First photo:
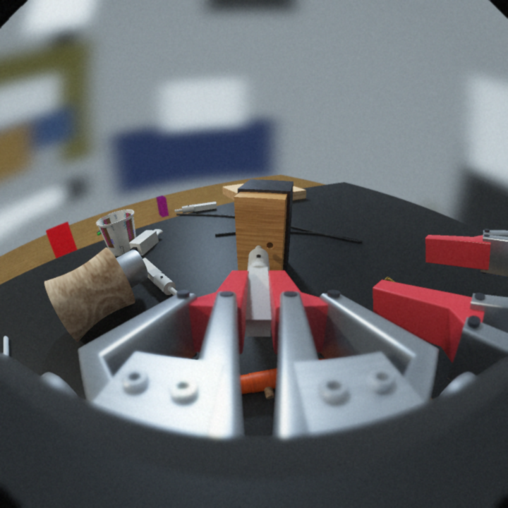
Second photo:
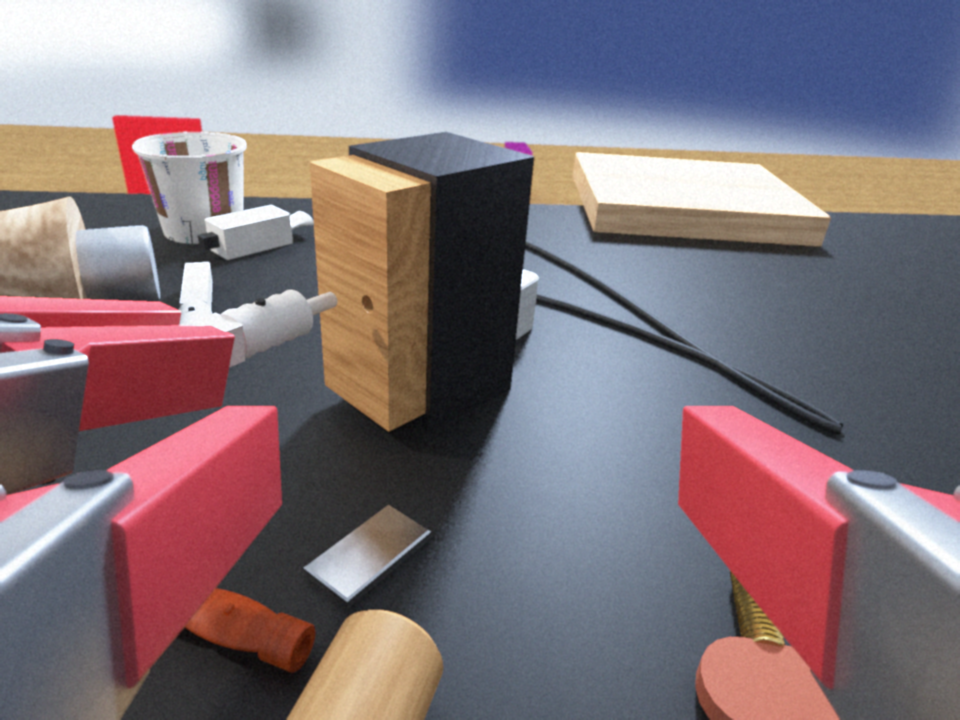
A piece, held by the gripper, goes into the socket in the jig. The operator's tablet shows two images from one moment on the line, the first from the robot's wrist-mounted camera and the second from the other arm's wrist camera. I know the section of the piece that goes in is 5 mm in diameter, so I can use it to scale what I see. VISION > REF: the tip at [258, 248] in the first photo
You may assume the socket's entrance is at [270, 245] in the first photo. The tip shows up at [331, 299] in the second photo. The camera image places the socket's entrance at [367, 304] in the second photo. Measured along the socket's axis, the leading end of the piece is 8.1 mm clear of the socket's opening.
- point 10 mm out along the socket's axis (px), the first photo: [267, 251]
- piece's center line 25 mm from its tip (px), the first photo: [258, 264]
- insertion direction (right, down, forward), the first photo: [0.21, -0.50, 0.84]
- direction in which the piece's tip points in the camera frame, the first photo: [0.00, -0.44, 0.90]
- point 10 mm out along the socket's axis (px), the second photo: [340, 313]
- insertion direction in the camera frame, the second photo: [0.70, -0.33, 0.63]
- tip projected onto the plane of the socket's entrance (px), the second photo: [353, 292]
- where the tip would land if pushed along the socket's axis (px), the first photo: [260, 243]
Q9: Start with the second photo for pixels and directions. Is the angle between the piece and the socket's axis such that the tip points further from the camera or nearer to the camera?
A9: further
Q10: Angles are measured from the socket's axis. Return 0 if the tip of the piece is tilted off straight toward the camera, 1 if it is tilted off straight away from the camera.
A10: 1
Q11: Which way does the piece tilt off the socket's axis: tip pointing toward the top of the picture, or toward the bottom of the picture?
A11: up
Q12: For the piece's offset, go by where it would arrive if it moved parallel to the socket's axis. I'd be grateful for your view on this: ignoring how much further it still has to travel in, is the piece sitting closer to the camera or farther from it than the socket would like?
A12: farther
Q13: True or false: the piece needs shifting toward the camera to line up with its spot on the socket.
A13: True
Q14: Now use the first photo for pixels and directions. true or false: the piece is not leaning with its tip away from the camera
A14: false
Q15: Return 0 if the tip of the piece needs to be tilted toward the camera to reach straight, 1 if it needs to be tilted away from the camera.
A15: 0
